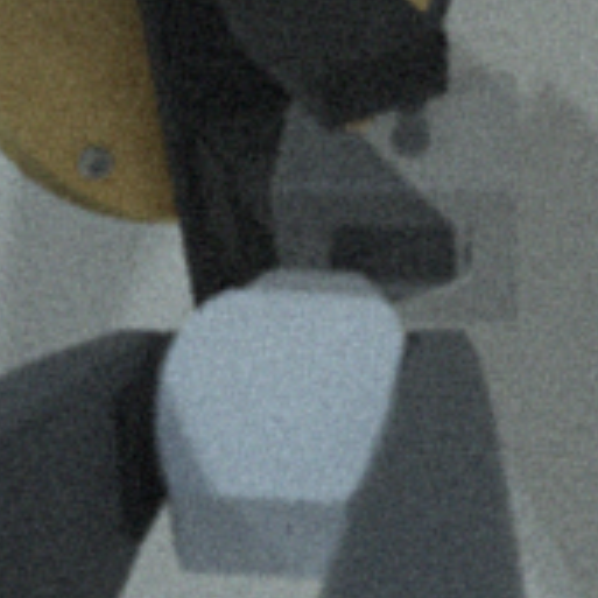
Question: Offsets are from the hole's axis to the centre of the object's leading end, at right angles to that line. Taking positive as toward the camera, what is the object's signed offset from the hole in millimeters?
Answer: +2.7 mm
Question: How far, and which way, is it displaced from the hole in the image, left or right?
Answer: 7.8 mm left
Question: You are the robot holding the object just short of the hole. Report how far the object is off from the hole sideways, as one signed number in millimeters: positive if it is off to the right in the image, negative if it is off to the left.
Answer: -7.8 mm
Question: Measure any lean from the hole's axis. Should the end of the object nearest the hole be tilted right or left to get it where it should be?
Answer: left
